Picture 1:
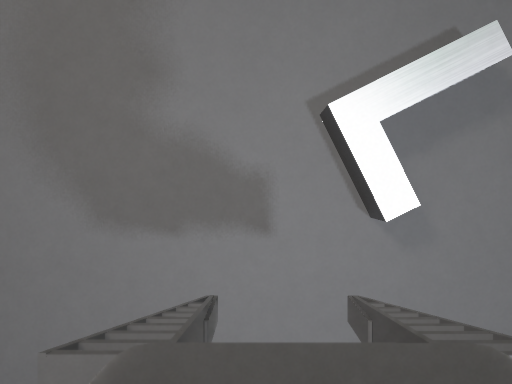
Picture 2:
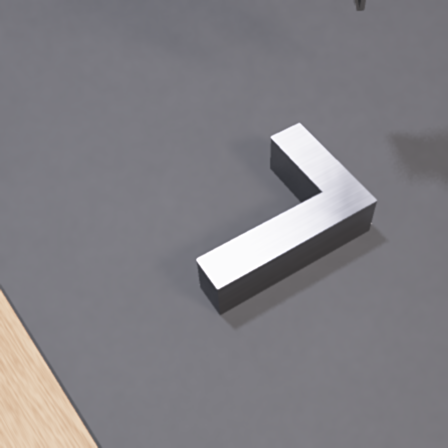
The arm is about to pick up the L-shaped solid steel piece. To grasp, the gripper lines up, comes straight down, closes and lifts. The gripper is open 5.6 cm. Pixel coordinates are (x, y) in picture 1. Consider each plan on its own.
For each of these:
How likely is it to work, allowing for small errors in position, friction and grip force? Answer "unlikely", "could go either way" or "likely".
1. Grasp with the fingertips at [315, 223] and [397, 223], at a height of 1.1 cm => unlikely
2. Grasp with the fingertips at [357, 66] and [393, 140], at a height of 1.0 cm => likely
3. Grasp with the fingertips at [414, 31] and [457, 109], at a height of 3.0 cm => could go either way
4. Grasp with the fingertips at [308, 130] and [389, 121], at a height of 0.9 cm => unlikely
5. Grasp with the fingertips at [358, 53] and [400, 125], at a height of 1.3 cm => likely
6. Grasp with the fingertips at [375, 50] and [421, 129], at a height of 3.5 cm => unlikely
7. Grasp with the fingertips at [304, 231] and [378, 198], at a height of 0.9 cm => unlikely
